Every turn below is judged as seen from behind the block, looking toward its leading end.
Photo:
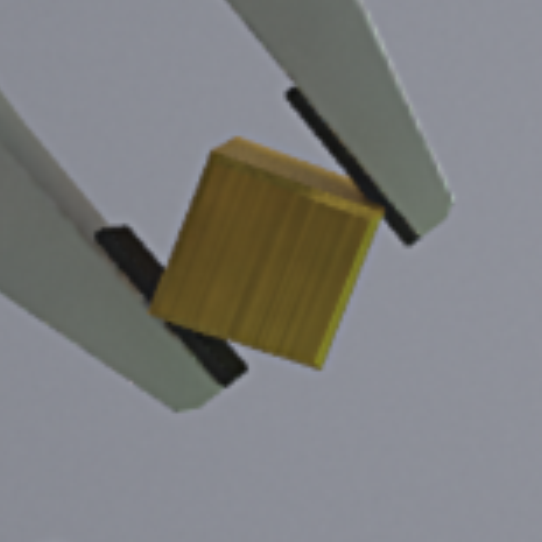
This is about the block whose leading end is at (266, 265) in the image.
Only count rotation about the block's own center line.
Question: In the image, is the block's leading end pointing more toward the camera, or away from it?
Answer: Toward
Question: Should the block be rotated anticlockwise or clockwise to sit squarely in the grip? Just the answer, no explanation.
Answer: Anticlockwise
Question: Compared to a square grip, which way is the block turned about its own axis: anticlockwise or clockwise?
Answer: Clockwise
